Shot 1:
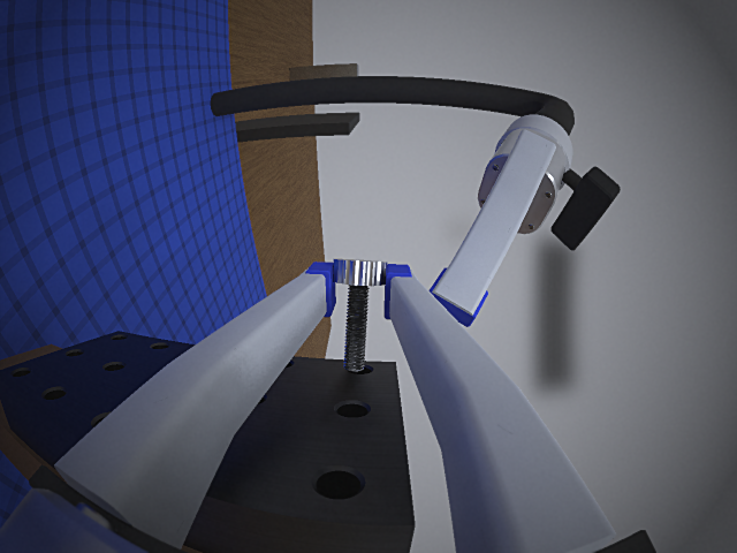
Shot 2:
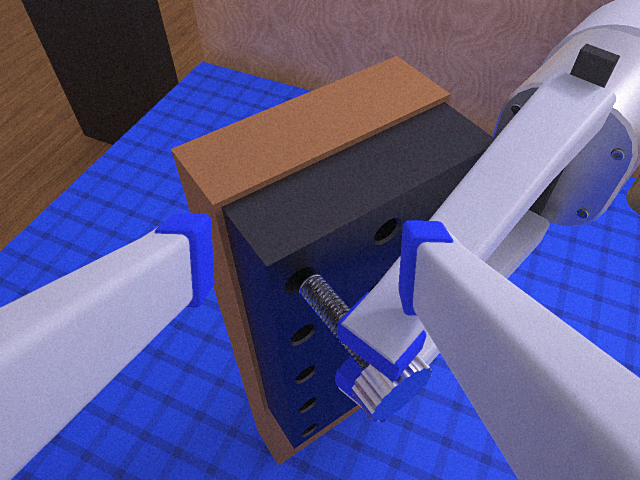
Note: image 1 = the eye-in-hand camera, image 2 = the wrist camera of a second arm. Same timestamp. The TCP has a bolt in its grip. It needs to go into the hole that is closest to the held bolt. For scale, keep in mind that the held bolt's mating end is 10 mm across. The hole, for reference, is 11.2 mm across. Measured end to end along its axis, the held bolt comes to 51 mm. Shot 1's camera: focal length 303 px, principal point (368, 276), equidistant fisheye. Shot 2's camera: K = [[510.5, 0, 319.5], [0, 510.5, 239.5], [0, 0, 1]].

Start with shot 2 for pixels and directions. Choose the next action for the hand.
Shift the bolt 2.1 mm to the left and 3.6 mm toward the viewer. Then guide it straight in.
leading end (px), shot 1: (353, 368)
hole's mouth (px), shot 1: (359, 369)
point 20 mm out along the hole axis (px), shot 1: (360, 329)
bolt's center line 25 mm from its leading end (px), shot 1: (356, 316)
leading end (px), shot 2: (310, 283)
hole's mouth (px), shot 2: (300, 280)
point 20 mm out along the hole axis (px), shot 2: (332, 321)
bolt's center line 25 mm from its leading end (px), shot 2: (352, 334)
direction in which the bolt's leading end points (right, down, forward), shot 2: [-0.56, -0.62, 0.55]
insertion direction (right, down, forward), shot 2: [-0.56, -0.64, 0.52]
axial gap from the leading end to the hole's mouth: 1.6 mm
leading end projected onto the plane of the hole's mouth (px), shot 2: (307, 280)
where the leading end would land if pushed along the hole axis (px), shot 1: (353, 371)

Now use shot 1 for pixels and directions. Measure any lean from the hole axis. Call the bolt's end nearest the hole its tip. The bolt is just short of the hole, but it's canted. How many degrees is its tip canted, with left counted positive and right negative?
+2°

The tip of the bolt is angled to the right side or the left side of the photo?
It is angled to the left side.
